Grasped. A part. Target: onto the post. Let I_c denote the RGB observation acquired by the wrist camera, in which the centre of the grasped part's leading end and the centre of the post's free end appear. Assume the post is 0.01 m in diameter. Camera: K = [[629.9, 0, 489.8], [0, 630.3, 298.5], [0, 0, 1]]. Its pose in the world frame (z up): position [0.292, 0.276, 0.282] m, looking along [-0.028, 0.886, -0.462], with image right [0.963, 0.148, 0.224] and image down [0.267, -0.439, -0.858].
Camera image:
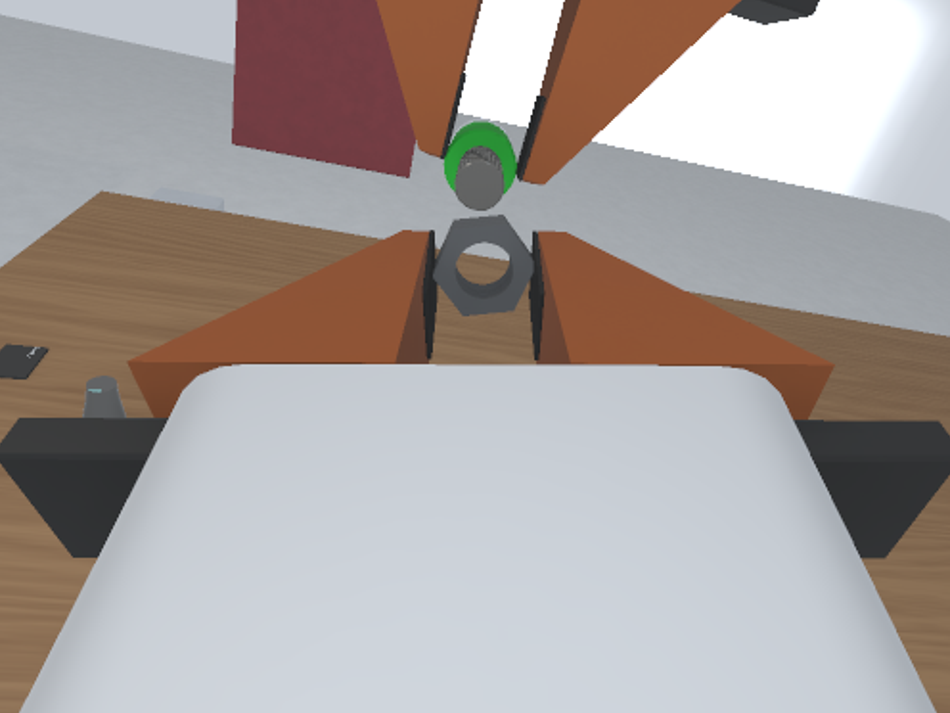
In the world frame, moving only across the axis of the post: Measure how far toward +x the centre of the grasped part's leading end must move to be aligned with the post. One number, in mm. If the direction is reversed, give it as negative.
-3.6

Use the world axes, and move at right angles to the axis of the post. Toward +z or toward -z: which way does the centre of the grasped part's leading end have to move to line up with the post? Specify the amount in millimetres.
11.9 mm +z

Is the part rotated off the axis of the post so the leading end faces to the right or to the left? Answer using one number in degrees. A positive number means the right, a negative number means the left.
-2

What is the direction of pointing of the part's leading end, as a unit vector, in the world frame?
[-0.16, 0.97, -0.17]

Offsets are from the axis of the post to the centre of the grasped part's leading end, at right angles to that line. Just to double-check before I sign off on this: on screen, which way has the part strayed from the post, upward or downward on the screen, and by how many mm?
Downward, 12.5 mm

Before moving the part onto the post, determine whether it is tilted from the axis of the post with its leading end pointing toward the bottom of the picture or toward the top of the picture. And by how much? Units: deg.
1 degree down

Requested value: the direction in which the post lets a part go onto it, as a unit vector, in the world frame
[-0.12, 0.98, -0.15]
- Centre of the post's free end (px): (479, 186)
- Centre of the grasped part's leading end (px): (482, 258)
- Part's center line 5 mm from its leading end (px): (483, 265)
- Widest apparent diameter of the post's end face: 50 px
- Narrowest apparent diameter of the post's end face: 49 px
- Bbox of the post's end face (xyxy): [454, 161, 504, 210]
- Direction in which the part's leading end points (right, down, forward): [-0.05, -0.33, 0.94]
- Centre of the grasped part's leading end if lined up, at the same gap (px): (479, 192)
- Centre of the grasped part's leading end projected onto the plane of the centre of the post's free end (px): (482, 249)
